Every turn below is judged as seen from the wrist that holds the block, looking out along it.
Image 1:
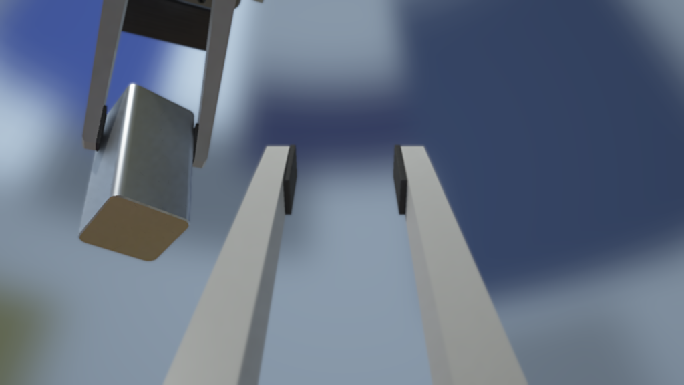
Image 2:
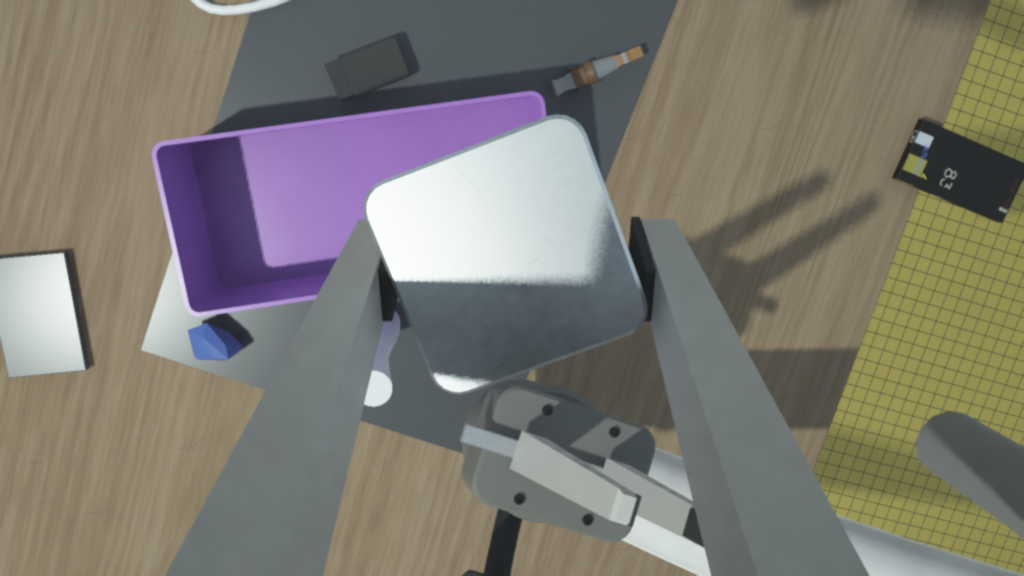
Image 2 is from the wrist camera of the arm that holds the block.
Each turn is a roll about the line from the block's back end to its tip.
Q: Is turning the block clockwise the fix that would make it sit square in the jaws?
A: Yes
